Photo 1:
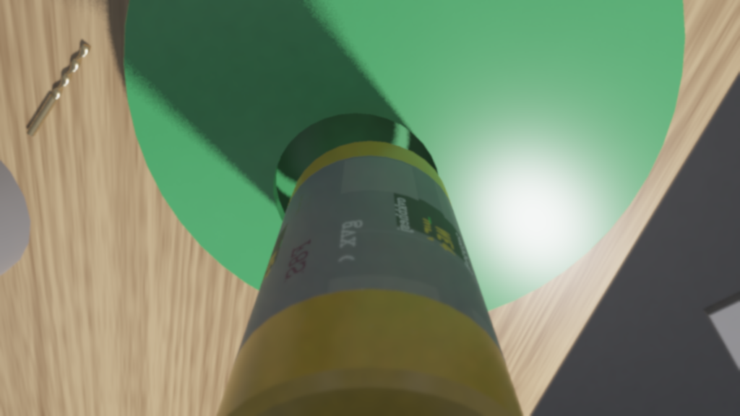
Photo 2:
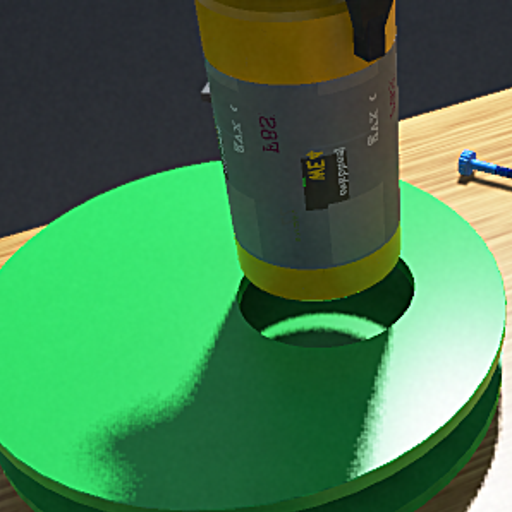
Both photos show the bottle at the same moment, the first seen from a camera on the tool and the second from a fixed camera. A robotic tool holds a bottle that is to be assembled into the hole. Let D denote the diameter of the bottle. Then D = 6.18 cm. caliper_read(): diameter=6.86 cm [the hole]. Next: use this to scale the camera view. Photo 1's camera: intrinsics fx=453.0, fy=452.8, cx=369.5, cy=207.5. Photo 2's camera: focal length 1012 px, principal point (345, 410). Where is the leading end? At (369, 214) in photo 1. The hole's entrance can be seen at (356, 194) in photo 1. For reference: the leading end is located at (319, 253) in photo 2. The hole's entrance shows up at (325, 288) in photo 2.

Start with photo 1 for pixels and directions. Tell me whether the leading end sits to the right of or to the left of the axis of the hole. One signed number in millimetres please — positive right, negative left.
+5
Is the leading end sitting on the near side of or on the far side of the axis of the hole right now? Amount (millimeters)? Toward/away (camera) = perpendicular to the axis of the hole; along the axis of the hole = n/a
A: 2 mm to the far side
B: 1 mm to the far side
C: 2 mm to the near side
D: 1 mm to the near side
A
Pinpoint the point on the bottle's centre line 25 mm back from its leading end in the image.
(369, 250)
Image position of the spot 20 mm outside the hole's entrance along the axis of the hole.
(355, 218)
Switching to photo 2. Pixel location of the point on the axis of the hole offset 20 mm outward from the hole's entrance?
(321, 246)
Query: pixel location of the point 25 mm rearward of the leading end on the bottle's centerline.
(314, 197)
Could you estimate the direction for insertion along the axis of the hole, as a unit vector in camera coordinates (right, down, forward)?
[0.06, 0.70, 0.71]
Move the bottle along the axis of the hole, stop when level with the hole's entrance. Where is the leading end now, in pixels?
(322, 279)
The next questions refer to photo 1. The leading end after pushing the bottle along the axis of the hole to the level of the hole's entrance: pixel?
(369, 200)
